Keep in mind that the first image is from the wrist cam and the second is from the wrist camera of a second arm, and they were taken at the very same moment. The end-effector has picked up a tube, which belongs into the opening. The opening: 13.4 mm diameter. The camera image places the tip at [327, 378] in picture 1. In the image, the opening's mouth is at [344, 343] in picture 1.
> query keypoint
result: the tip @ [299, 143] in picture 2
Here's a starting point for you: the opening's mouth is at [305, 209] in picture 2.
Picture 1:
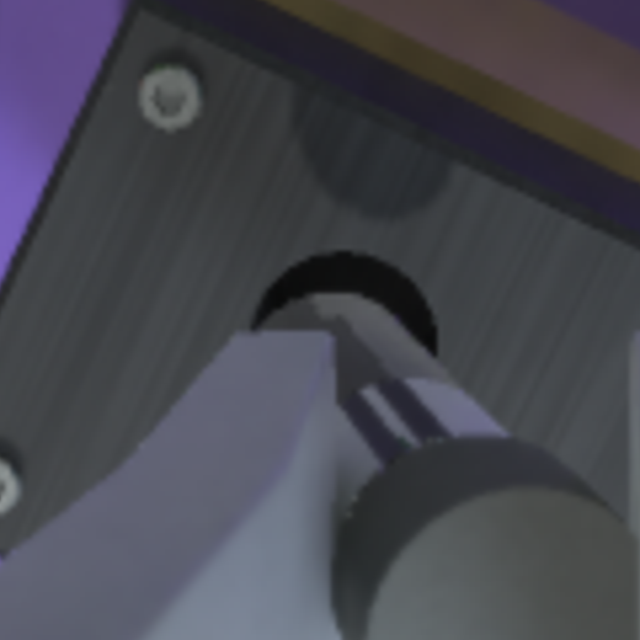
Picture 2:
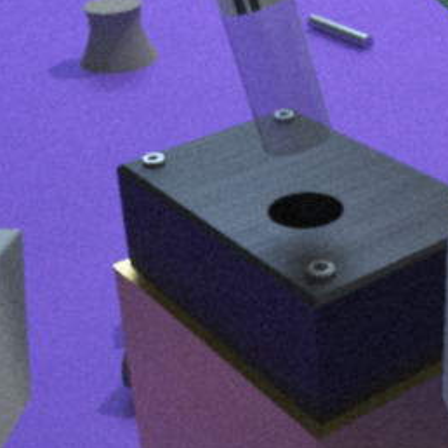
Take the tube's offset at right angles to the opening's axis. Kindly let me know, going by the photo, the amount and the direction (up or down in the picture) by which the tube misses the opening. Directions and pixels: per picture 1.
Up, 0.9 mm
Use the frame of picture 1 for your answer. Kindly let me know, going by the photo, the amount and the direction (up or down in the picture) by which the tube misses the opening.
Up, 0.9 mm
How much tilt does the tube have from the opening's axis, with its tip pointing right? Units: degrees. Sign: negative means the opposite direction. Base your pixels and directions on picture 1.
-16
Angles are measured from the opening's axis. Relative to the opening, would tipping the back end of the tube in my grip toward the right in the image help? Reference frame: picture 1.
No
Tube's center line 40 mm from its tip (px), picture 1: [471, 574]
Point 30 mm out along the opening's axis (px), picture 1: [300, 467]
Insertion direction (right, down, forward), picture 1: [-0.01, -0.19, 0.98]
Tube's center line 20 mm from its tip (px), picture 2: [264, 28]
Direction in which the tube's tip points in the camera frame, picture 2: [0.29, 0.90, 0.31]
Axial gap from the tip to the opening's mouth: 13.1 mm
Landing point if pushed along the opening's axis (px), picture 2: [302, 212]
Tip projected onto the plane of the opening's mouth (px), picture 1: [344, 330]
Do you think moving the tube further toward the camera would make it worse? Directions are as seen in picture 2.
Yes
